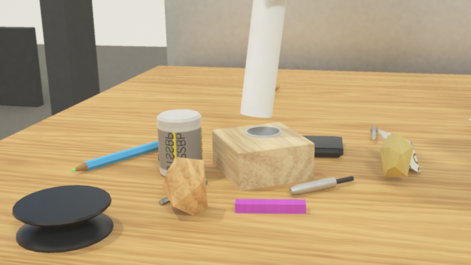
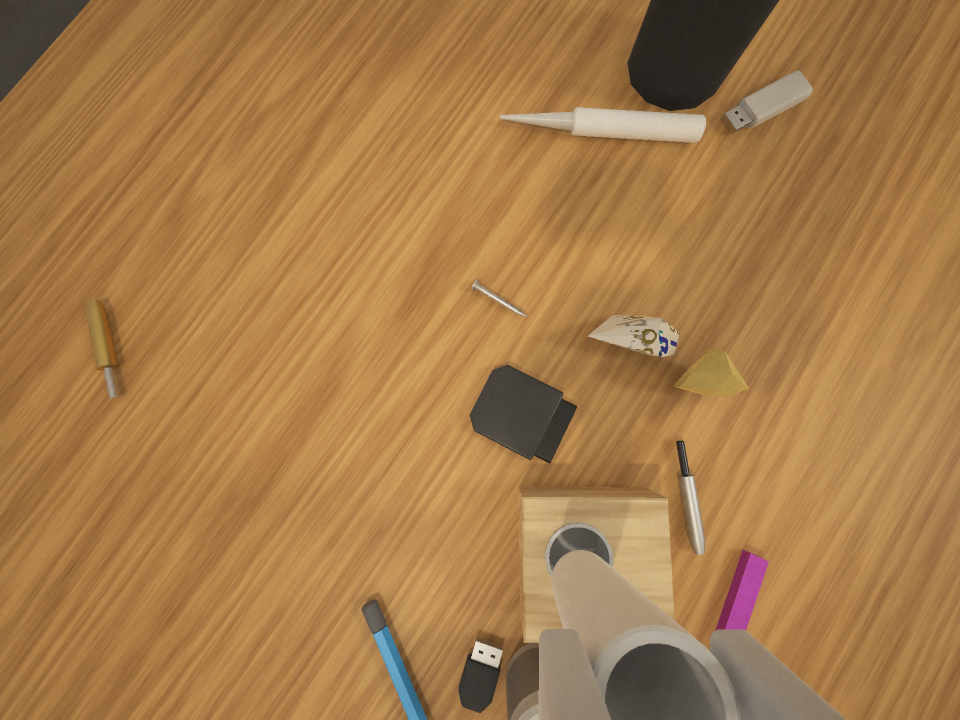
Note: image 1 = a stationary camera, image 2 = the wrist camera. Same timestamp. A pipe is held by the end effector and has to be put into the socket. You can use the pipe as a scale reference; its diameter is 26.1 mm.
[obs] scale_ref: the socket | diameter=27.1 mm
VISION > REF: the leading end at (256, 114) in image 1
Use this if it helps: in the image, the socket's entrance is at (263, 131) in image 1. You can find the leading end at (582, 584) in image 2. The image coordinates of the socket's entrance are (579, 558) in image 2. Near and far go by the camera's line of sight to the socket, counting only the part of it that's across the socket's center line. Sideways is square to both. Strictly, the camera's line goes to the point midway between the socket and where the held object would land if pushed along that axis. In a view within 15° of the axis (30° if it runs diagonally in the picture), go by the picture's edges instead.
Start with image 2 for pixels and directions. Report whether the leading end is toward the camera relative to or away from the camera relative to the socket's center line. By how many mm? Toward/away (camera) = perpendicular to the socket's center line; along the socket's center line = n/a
away, 4 mm
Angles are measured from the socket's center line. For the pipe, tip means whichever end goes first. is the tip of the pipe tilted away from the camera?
yes
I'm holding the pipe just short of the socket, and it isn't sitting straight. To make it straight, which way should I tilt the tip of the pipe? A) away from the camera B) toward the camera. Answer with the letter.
B
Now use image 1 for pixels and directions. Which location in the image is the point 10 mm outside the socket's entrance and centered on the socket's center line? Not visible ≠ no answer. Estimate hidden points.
(263, 119)
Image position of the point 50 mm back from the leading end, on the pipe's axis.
(263, 53)
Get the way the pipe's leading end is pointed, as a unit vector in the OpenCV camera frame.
[-0.11, 0.98, 0.17]
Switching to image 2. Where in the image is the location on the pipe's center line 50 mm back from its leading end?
(605, 618)
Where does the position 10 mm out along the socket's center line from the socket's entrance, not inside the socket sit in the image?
(583, 566)
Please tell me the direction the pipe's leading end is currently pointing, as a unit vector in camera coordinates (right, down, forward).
[0.10, 0.29, 0.95]
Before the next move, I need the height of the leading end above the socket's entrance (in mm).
14 mm
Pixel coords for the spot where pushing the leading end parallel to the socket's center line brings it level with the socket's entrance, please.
(576, 571)
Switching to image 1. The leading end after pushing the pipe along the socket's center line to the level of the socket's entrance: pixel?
(256, 131)
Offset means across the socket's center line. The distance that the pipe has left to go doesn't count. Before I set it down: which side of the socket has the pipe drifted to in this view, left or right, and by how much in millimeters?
Left, 6 millimeters
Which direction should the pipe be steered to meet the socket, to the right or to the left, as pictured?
It should be steered to the right.
